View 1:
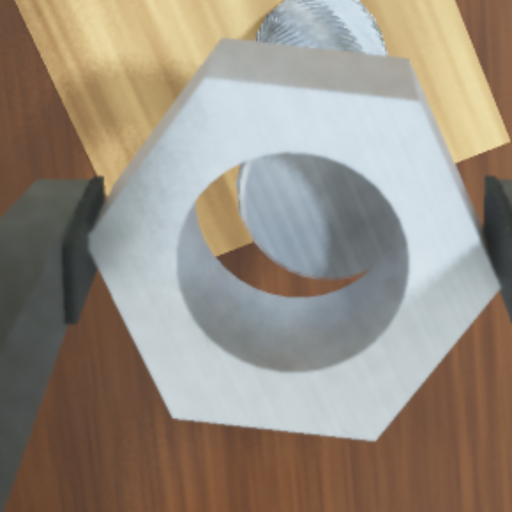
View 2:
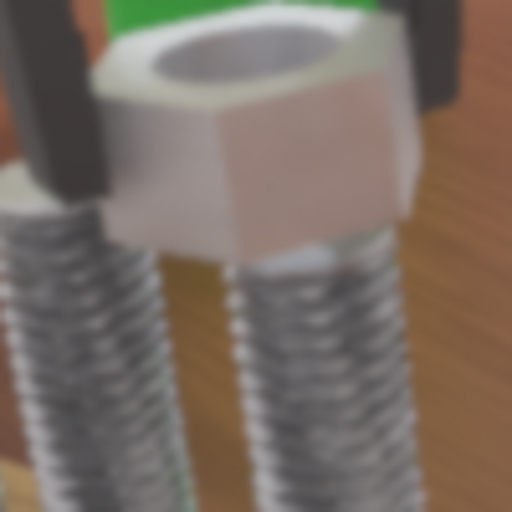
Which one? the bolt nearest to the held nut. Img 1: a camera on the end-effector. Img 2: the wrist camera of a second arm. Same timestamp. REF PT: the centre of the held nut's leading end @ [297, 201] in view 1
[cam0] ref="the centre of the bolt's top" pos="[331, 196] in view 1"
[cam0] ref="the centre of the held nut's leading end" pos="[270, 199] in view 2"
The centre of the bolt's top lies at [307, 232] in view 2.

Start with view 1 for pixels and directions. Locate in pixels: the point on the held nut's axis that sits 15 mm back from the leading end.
[293, 256]
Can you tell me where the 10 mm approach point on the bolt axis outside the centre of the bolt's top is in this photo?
[333, 232]
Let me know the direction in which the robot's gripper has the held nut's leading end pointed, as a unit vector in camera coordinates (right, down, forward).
[0.03, -0.20, 0.98]
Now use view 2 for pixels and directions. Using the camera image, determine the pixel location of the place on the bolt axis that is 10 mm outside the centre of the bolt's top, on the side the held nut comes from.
[297, 148]
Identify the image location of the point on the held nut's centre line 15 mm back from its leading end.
[248, 70]
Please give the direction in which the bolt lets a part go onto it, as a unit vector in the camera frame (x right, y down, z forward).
[0.05, 0.89, 0.44]
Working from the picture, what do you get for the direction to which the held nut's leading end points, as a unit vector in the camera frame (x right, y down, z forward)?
[0.08, 0.89, 0.44]
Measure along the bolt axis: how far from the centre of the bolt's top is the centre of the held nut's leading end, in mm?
4.5 mm
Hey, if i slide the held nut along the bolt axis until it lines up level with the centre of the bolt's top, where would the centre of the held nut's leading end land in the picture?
[275, 237]
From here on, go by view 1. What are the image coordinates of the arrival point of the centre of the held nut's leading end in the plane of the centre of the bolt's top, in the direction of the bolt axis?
[297, 186]
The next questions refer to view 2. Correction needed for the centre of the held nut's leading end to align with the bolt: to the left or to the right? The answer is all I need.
Right
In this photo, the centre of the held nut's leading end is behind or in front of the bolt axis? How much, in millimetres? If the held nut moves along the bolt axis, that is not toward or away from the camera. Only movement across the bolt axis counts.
In front, 0.4 mm
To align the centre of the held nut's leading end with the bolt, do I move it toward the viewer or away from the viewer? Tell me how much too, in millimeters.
Away, 0.4 mm
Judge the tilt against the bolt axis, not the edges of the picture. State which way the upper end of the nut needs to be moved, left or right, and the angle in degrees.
Right, 2.1 degrees
